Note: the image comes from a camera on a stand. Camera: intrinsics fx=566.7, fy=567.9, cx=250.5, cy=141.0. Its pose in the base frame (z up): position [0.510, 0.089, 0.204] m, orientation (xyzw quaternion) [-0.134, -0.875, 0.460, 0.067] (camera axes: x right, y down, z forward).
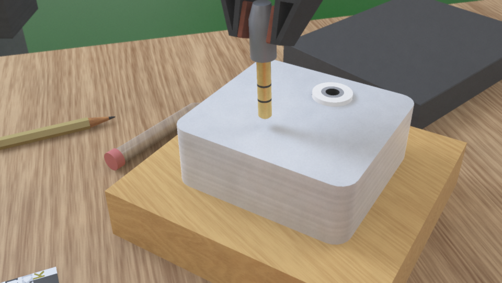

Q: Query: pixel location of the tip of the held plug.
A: (265, 116)
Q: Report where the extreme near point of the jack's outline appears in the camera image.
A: (332, 95)
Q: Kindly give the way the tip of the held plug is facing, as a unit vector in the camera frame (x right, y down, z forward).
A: [0.04, 0.83, 0.55]
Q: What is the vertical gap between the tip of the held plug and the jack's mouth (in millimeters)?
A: 2.5
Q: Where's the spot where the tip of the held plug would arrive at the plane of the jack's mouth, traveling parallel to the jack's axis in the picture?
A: (265, 121)
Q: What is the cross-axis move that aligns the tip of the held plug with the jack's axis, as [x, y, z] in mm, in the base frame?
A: [-40.8, -15.4, 0.0]
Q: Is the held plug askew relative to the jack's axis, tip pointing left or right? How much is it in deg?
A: 2° right
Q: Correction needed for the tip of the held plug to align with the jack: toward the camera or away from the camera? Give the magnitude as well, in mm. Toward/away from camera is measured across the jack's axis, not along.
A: 30.1 mm away
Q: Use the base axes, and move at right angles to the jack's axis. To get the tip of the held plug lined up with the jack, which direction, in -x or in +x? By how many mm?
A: 40.8 mm -x
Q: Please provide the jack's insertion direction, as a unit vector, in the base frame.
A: [0.00, 0.00, -1.00]
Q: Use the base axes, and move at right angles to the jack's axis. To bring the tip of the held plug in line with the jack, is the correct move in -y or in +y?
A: -y
